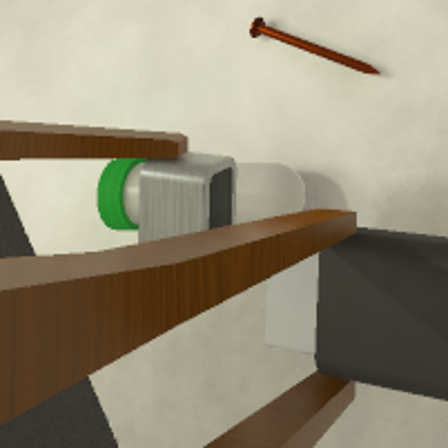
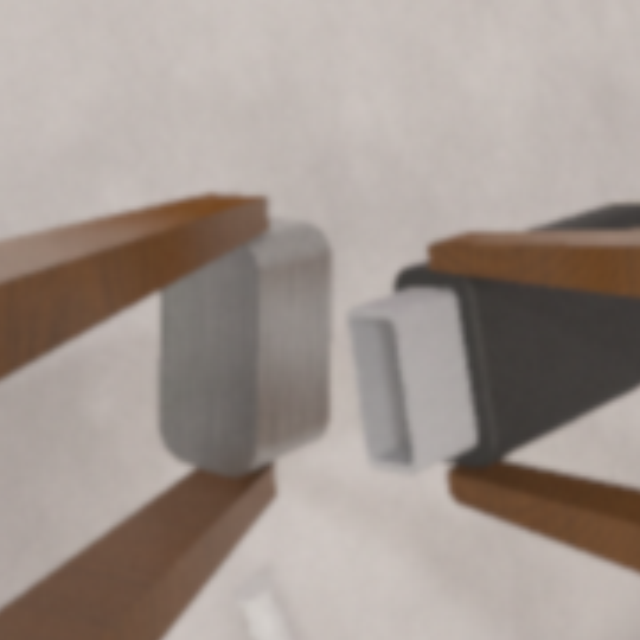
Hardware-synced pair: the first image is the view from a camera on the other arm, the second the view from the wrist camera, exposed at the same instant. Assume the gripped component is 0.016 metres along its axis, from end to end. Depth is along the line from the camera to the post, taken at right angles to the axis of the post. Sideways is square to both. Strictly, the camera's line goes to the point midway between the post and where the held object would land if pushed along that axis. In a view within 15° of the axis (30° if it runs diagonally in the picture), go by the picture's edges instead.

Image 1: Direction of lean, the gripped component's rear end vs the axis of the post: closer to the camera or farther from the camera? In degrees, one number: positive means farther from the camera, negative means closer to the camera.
-10
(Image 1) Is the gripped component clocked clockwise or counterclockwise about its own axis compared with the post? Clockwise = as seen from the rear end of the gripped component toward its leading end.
clockwise
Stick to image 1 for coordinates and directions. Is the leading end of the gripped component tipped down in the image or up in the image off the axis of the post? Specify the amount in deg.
down, 1°
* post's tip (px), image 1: [279, 288]
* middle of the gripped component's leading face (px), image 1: [220, 222]
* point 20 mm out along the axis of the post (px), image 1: [203, 276]
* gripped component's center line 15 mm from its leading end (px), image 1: [161, 213]
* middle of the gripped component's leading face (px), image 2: [283, 326]
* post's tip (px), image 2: [381, 389]
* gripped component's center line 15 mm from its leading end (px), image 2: [211, 349]
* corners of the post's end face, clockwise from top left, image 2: [344, 307], [395, 309], [419, 477], [367, 468]
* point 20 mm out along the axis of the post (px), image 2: [279, 431]
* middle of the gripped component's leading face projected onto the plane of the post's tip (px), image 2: [366, 299]
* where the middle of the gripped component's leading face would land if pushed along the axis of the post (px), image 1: [283, 229]
